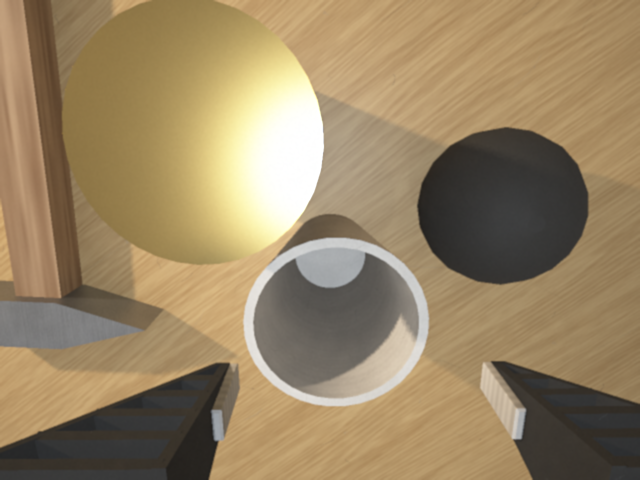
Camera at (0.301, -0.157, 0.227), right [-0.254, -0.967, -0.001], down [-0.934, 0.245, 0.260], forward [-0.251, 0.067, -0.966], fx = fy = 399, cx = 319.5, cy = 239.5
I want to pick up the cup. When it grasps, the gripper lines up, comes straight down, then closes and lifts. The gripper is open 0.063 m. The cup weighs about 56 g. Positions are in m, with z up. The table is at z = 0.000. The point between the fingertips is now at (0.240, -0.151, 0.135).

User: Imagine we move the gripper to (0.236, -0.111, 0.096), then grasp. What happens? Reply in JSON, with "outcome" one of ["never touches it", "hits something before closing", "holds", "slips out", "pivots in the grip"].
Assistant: {"outcome": "never touches it"}

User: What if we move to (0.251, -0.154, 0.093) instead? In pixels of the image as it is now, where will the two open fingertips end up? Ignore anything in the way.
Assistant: (259, 278) and (437, 277)

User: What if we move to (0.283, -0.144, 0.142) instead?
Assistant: (138, 235) and (427, 233)
